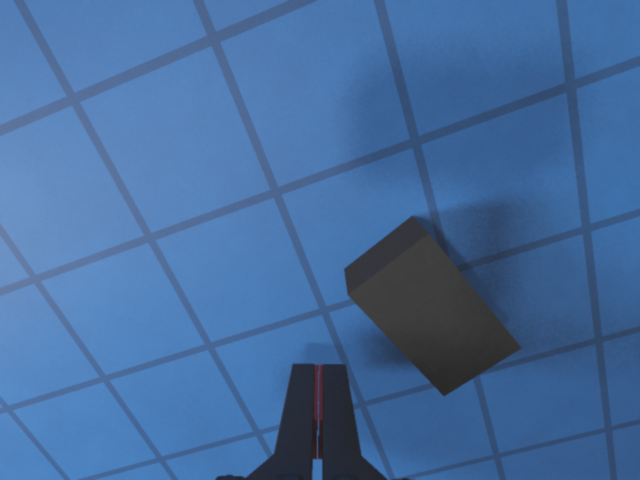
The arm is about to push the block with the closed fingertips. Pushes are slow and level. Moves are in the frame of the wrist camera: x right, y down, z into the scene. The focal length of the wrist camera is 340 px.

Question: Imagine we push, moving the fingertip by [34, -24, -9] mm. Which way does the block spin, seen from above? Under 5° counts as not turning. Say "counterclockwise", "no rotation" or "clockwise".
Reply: no rotation
